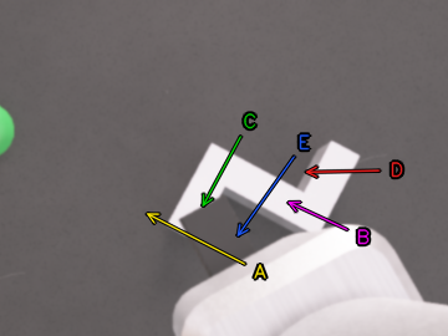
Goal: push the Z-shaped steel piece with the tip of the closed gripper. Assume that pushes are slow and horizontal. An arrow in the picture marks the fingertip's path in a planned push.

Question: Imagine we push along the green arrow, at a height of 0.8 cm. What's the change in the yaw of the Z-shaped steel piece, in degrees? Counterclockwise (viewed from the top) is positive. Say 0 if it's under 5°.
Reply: 40
